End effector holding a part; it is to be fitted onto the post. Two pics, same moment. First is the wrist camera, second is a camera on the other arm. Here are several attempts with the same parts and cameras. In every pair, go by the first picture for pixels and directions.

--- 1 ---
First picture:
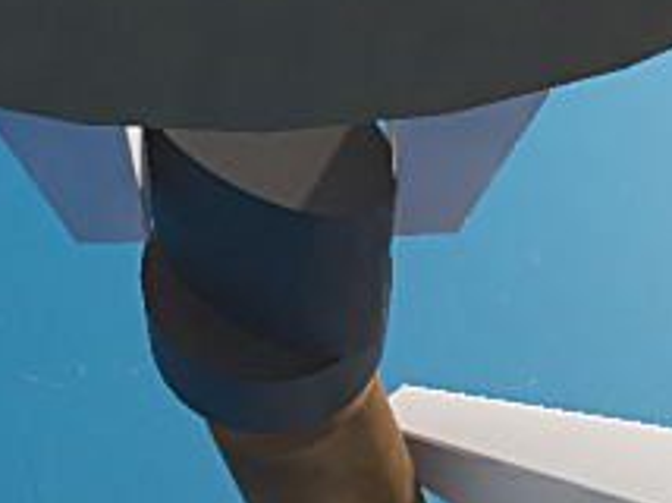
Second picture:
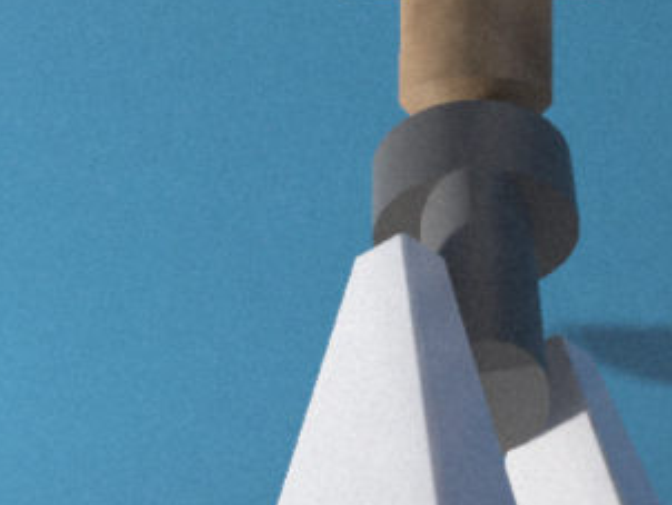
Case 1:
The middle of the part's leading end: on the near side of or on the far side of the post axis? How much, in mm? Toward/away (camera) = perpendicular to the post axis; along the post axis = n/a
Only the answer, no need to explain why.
far side, 0.2 mm
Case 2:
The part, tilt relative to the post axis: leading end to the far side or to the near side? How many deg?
far side, 23 degrees
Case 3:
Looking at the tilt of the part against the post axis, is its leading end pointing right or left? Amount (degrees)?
left, 11 degrees
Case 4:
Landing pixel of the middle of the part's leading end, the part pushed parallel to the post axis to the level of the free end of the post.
(286, 372)

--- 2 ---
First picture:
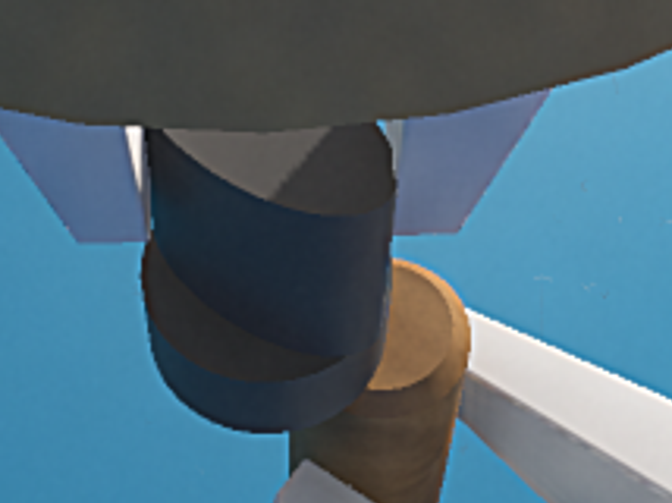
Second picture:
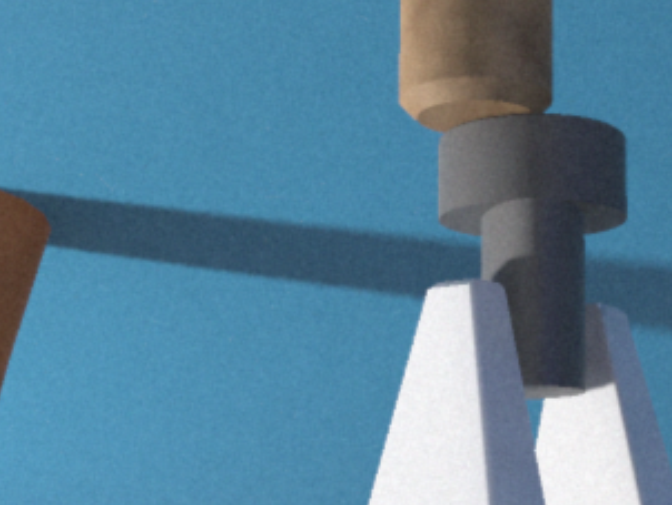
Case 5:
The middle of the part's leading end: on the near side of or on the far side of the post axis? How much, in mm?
near side, 0.8 mm
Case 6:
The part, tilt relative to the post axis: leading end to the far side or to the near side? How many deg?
0 degrees
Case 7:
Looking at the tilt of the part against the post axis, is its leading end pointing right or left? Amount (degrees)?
0 degrees
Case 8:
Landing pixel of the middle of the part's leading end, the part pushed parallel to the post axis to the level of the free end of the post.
(267, 329)

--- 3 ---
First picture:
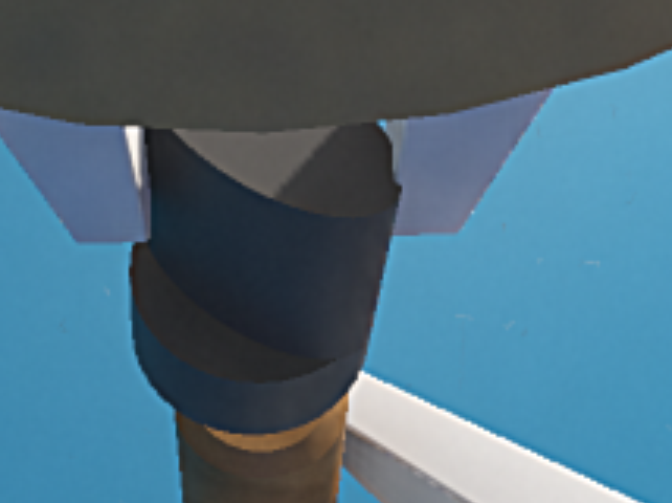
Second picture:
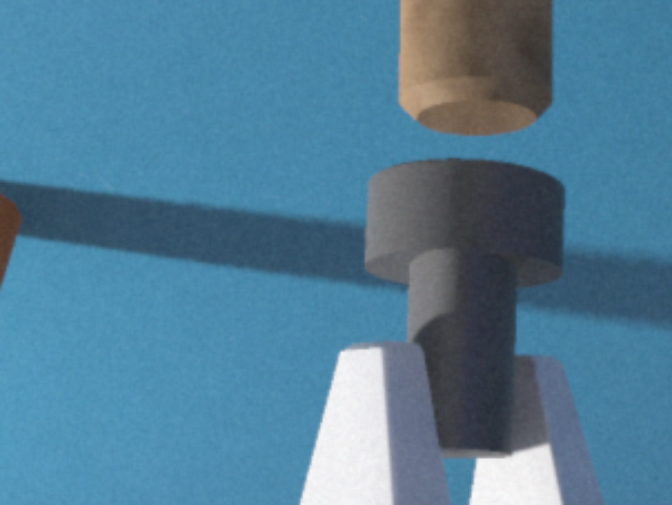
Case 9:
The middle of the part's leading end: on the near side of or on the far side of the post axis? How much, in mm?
far side, 2.2 mm
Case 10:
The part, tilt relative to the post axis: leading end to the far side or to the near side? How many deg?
0 degrees
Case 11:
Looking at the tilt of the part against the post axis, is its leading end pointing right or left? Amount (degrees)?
left, 3 degrees
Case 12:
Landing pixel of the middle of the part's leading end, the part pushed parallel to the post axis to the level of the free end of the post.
(250, 369)
